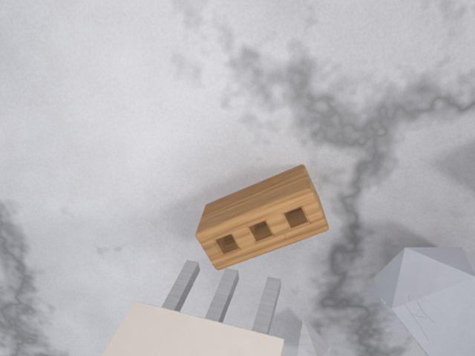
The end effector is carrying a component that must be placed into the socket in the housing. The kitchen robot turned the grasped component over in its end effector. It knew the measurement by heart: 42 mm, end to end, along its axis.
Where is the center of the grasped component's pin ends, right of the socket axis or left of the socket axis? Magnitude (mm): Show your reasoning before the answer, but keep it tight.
Leading end at [232, 273], socket at [260, 232]
Gap along the axis ≈ 15.6 mm
Pushed straight in, it lands at [236, 242]
Its miss has a component of 22.9 px left
Scale that way ≈ 3.14 px/mm
Offset = 22.9 / 3.14 = 7.3 mm
Answer: 7.3 mm left
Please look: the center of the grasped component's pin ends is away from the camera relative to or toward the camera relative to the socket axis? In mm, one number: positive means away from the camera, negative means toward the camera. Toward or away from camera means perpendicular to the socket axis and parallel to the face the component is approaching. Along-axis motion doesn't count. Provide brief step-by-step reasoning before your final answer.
Leading end at [232, 273], socket at [260, 232]
Gap along the axis ≈ 15.6 mm
Pushed straight in, it lands at [236, 242]
Its miss has a component of 11.8 px away from the camera
Scale that way ≈ 2.68 px/mm
Offset = 11.8 / 2.68 = 4.4 mm
Answer: 4.4
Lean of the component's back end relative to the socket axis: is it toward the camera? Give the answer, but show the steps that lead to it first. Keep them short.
If it were straight, the component would be seen about 39° from end-on
It's seen about 56° from end-on
Its back end leans 56 - 39 = 17° away from the camera, so its leading end points toward the camera
Answer: no
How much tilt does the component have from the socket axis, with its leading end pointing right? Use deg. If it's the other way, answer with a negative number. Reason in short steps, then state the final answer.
Leading end at [232, 273]
20 mm back along its center line: [205, 340]
If it were straight, that would be at [224, 329]
The difference has a component of 18.9 px left
At about 4.29 px/mm, that's 18.9 / 4.29 = 4.4 mm
Its back end leans asin(4.4 / 20) = 13° that way, so its leading end points right
Answer: 13
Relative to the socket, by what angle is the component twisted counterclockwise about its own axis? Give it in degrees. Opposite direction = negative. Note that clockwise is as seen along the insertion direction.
-24
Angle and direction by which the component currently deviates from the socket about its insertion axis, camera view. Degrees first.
24° clockwise
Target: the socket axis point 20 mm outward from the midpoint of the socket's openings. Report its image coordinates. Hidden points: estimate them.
[259, 272]
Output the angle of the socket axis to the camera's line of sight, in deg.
32
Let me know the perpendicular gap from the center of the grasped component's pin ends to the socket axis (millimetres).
8.5
